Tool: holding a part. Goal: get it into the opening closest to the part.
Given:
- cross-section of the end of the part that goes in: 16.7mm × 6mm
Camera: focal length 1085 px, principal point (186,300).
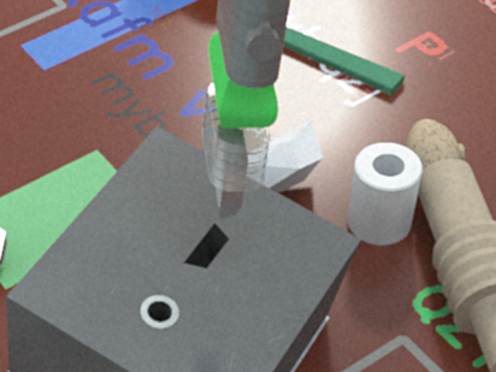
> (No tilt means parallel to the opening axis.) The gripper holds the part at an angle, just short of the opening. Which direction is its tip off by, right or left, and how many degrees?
Right, 5 degrees
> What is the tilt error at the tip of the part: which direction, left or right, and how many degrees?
Right, 5°
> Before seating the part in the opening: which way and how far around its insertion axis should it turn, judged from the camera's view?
clockwise 35°
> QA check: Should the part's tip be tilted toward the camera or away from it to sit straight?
The tip should be tilted 11° away from the camera.
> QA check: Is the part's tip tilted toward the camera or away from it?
The tip is tilted 11° toward the camera.
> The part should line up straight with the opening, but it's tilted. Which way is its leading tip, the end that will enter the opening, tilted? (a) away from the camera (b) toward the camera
b
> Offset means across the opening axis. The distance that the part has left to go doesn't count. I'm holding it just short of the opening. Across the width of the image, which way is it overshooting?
To the right.
